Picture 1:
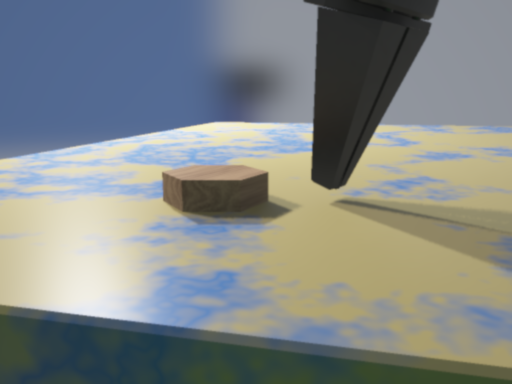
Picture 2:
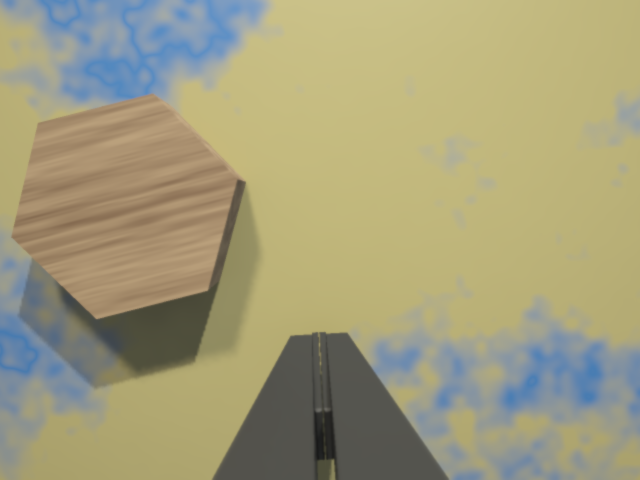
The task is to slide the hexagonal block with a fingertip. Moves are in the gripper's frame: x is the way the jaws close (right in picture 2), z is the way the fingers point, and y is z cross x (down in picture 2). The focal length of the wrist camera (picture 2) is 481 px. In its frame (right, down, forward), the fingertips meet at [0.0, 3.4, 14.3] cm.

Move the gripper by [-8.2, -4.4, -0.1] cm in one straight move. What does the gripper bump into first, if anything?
The hexagonal block

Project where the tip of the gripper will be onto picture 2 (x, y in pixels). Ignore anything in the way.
[1, 229]

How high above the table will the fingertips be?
2.2 cm

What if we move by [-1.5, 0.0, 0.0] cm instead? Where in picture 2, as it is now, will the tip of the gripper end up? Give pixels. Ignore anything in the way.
[268, 356]

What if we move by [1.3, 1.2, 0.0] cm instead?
[363, 384]
